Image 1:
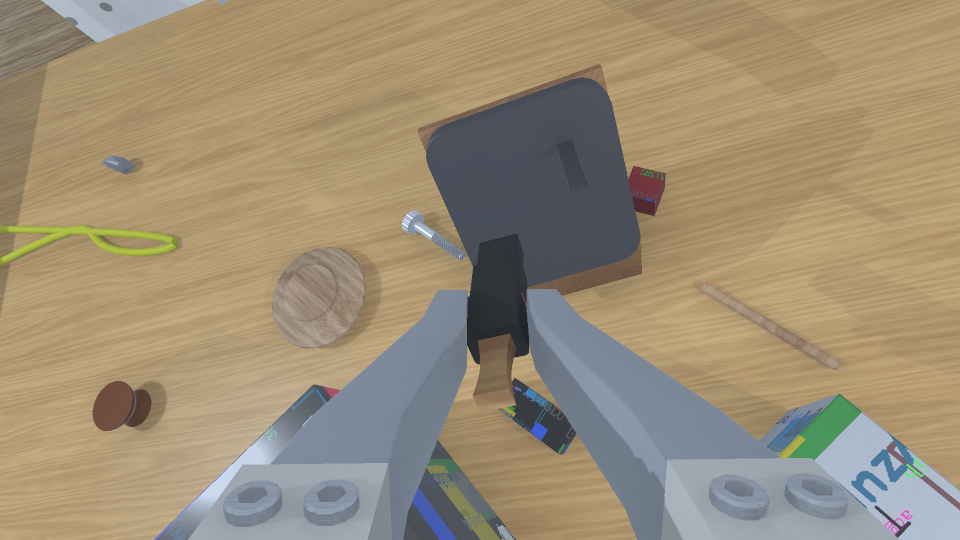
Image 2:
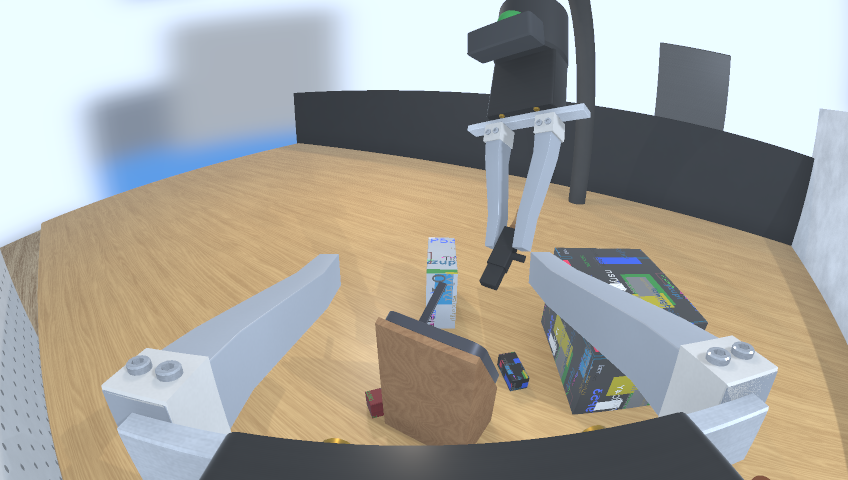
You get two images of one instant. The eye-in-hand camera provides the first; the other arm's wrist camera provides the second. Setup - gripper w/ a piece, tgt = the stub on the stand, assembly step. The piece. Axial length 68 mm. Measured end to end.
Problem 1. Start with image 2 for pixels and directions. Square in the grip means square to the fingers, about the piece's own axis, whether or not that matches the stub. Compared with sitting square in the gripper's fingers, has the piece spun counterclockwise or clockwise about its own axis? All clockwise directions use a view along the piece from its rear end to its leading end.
Counterclockwise
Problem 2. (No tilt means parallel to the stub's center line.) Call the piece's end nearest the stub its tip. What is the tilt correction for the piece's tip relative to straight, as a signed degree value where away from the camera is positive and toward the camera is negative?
-4°
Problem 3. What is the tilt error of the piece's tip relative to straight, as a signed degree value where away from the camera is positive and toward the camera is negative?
+4°
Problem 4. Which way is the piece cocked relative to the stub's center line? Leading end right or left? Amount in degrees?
Left, 1 deg
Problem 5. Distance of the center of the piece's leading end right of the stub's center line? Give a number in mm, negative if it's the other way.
30
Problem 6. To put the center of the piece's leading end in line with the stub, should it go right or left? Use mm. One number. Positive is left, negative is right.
30
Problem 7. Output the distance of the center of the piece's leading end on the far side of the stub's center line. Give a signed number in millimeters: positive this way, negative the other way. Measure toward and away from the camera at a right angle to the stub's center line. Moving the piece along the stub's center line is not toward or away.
-6
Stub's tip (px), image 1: (579, 188)
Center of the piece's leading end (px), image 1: (501, 247)
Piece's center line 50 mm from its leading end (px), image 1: (496, 348)
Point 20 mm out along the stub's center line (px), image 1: (589, 218)
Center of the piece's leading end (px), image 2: (488, 285)
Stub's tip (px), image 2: (443, 282)
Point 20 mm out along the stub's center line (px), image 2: (454, 260)
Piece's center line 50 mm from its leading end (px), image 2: (514, 230)
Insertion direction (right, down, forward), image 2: [-0.45, 0.80, -0.40]
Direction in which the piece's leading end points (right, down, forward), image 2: [-0.47, 0.81, -0.34]
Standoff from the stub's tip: 11 mm
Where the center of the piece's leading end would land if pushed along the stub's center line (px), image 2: (482, 298)
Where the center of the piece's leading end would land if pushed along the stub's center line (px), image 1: (500, 230)
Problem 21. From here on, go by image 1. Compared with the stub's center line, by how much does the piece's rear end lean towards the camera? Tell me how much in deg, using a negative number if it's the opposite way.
3
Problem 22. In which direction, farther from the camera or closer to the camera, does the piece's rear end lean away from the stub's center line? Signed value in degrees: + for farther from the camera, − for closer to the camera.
-3
